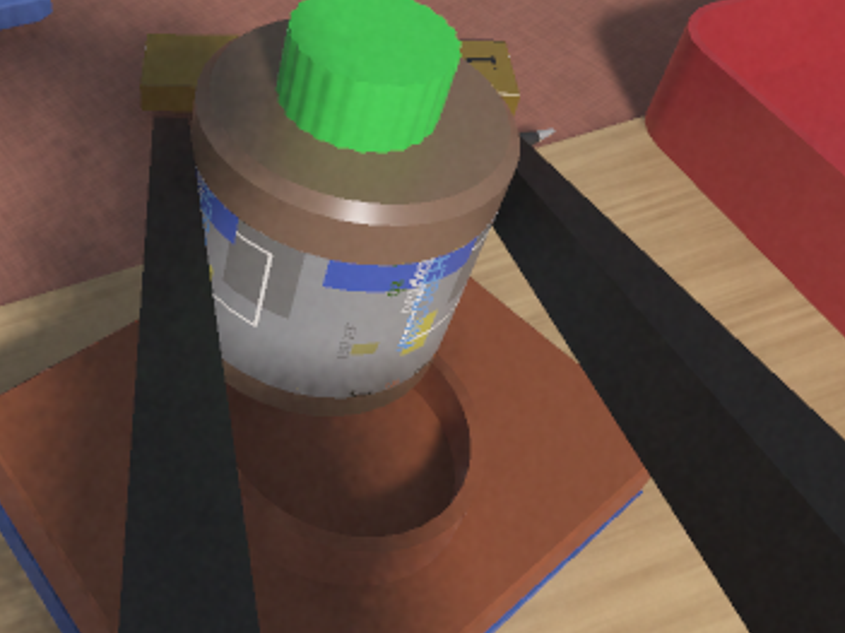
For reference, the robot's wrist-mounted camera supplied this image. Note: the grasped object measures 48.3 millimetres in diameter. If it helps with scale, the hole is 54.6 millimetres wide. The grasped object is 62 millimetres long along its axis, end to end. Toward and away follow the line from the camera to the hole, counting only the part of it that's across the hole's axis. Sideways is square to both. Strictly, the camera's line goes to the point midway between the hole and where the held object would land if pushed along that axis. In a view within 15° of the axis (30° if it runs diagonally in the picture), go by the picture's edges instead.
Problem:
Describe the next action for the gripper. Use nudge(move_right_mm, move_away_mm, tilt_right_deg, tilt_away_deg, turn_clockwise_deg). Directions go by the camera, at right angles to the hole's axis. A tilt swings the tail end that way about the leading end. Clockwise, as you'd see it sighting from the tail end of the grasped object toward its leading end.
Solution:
nudge(13.1, 10.0, 0, 0, 0)
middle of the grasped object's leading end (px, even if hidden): (301, 306)
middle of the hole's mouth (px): (340, 413)
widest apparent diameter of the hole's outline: 267 px
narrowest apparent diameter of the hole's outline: 208 px
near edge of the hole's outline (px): (310, 524)
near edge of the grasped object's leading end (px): (268, 401)
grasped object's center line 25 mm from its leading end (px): (326, 212)
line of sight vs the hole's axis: 35.4 degrees
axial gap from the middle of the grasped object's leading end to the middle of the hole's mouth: 41.1 mm
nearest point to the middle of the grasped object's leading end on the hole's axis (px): (383, 291)
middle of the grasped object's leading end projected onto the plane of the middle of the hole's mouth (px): (269, 428)
